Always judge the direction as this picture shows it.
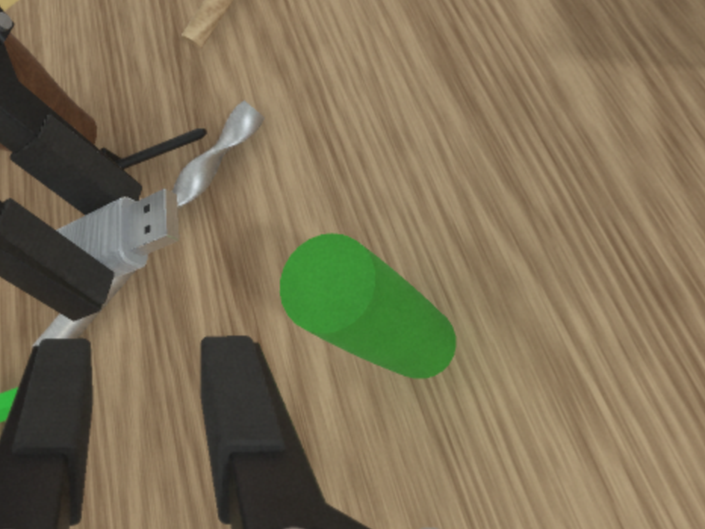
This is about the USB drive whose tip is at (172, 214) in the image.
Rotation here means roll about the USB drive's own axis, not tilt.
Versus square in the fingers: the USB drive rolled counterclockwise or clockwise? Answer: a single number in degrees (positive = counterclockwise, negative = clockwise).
18
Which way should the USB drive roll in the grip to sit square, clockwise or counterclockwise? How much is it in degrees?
18° clockwise
